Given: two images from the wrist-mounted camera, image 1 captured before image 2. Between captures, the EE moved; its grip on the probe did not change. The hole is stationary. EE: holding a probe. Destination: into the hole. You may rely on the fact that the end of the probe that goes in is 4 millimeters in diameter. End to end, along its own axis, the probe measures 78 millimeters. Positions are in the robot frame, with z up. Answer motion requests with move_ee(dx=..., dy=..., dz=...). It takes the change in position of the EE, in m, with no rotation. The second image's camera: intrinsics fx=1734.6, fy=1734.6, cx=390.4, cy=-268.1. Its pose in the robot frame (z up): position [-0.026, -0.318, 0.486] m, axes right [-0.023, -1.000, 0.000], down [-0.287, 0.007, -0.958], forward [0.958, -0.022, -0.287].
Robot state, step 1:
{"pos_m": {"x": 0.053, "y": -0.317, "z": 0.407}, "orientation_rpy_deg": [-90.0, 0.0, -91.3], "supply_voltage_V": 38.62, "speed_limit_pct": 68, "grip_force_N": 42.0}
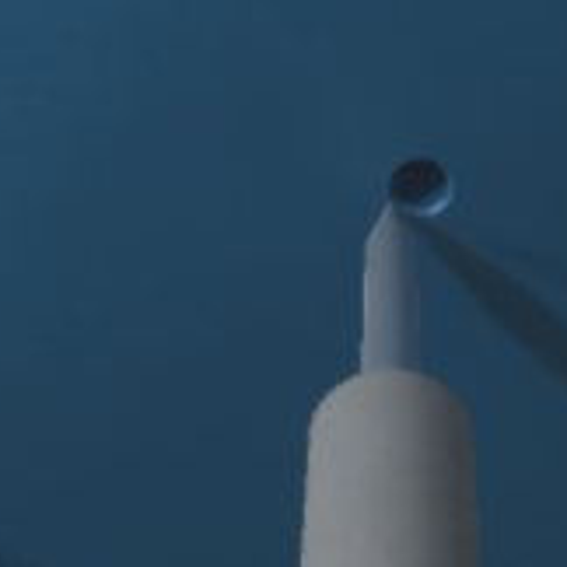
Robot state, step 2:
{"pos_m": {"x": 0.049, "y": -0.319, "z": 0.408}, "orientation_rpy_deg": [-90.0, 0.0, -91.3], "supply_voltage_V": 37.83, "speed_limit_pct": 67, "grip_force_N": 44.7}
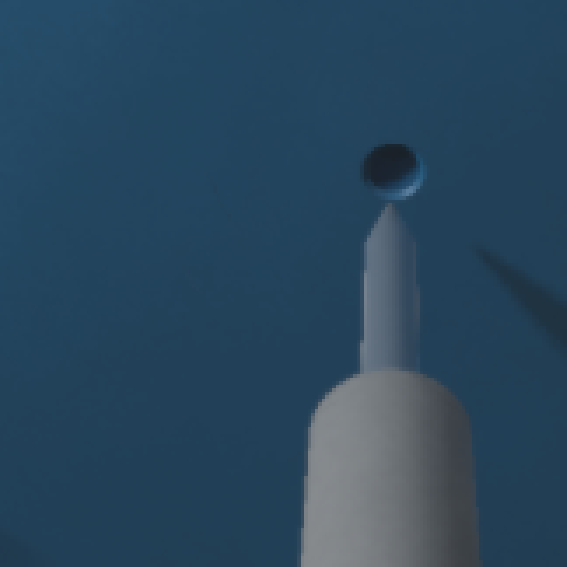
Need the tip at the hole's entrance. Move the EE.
move_ee(dx=0.005, dy=0.000, dz=0.000)

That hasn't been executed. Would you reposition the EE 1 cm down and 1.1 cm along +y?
move_ee(dx=0.000, dy=0.011, dz=-0.010)

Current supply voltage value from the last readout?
37.83 V
